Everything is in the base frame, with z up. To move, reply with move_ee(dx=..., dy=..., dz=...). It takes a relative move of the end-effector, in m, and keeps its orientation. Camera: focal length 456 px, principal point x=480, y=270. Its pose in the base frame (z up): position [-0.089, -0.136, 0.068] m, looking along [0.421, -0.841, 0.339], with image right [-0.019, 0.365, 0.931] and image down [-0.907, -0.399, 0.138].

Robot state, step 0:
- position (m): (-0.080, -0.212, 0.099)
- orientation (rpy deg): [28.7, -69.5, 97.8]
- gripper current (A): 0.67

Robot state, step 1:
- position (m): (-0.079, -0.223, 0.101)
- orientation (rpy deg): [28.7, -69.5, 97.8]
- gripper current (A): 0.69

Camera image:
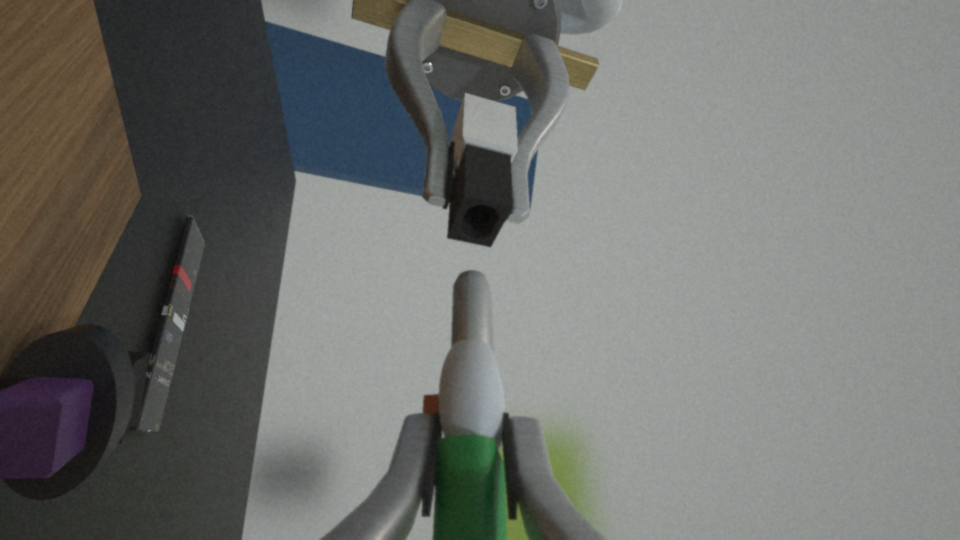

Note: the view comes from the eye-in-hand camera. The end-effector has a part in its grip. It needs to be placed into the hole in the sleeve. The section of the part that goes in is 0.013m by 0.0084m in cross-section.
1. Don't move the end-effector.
move_ee(dx=0.000, dy=0.000, dz=0.000)

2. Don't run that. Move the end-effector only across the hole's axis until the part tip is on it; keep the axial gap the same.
move_ee(dx=0.000, dy=-0.001, dz=0.001)

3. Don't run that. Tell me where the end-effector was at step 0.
(-0.080, -0.212, 0.099)
